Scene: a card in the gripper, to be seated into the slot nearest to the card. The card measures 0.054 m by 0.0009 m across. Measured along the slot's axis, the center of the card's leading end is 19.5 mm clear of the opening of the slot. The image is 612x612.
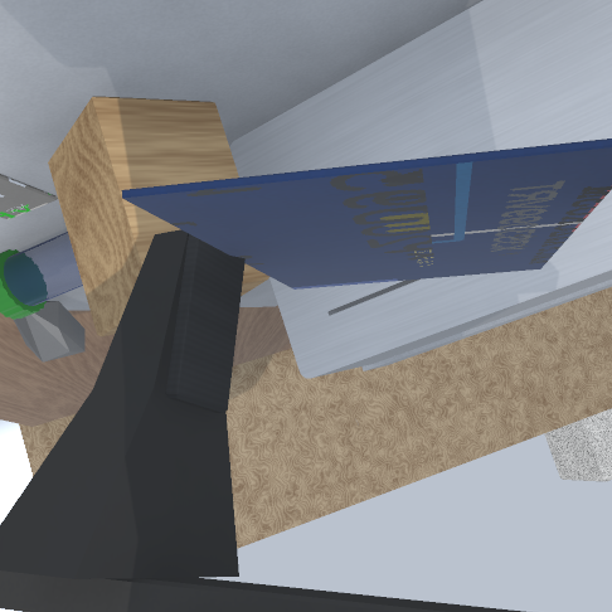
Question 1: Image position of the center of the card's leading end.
(414, 277)

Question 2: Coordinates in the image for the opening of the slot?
(419, 277)

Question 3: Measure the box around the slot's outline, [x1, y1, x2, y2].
[331, 234, 519, 314]

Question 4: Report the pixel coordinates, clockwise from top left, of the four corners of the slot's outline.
(331, 310), (517, 234), (519, 239), (332, 314)

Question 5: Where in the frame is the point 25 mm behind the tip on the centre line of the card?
(407, 260)

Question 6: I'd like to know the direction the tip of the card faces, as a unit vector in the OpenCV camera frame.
[0.14, 0.08, 0.99]

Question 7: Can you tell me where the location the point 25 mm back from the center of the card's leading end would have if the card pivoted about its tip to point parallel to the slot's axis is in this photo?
(367, 275)

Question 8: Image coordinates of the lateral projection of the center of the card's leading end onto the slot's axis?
(388, 275)

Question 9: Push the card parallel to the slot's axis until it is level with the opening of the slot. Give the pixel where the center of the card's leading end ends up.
(442, 278)

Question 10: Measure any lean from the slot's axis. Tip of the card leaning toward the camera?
No

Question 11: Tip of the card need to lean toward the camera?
Yes

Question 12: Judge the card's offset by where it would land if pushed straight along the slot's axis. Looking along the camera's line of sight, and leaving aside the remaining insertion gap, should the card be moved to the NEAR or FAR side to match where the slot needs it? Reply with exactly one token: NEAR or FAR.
FAR

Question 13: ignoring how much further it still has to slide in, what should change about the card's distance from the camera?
make it farther

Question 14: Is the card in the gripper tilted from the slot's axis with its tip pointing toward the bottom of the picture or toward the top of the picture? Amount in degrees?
down, 7°

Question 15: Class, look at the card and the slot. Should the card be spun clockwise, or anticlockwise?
anticlockwise

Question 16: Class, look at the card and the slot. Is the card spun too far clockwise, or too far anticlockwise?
clockwise
